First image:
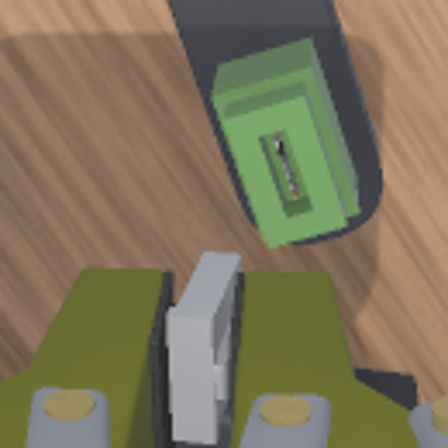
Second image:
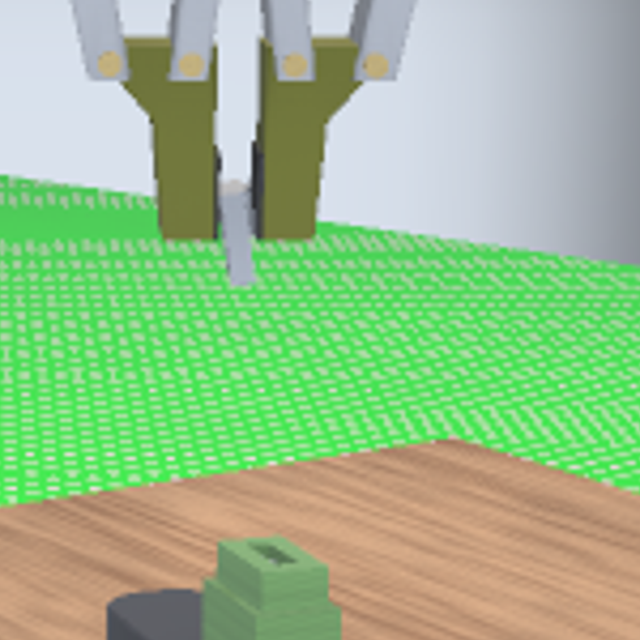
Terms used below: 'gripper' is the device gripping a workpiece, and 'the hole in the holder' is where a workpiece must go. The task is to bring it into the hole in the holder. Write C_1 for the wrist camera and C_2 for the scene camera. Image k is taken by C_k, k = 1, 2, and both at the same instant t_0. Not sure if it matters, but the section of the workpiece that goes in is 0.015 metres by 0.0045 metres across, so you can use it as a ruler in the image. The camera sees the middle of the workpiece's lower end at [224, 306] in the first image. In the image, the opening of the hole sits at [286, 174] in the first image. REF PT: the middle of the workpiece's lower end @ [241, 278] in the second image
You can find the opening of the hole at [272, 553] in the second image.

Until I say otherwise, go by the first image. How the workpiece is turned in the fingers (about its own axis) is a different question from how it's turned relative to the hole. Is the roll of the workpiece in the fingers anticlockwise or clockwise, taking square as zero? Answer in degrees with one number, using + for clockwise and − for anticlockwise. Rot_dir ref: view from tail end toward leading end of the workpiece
0
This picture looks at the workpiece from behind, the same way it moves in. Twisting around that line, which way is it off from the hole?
Clockwise.
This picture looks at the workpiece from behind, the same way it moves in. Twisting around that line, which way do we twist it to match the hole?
Counterclockwise.
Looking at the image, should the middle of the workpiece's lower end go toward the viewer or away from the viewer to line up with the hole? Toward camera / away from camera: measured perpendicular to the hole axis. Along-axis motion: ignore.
Away
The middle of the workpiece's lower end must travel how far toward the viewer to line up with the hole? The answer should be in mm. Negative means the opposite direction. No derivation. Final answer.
-4.1
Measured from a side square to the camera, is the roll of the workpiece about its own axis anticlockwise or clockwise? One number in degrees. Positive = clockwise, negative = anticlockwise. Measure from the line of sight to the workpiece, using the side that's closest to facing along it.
-21
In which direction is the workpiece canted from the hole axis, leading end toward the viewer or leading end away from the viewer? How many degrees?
Toward, 1°
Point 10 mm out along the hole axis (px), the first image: [285, 198]
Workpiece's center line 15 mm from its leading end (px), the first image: [197, 369]
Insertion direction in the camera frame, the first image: [-0.01, -0.25, 0.97]
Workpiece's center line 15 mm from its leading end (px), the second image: [231, 201]
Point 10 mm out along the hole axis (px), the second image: [273, 504]
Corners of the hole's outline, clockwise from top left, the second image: [246, 544], [268, 543], [298, 562], [276, 564]
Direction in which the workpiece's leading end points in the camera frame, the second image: [0.14, 0.95, 0.27]
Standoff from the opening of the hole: 53.7 mm
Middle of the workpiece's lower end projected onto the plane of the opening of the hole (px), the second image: [235, 547]
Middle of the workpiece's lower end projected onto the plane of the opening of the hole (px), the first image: [244, 148]
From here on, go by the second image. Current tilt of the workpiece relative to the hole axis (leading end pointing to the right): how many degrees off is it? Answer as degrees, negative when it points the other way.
+8
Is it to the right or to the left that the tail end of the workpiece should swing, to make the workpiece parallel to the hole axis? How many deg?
Right, 8°
